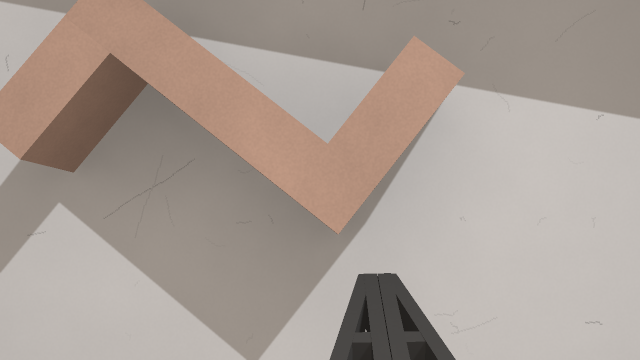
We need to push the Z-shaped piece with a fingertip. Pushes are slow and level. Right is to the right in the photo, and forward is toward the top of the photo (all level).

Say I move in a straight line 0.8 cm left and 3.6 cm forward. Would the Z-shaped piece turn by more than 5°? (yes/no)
yes

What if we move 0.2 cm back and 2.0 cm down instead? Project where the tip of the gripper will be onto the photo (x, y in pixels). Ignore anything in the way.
(372, 289)

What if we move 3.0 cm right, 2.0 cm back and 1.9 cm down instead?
(476, 353)
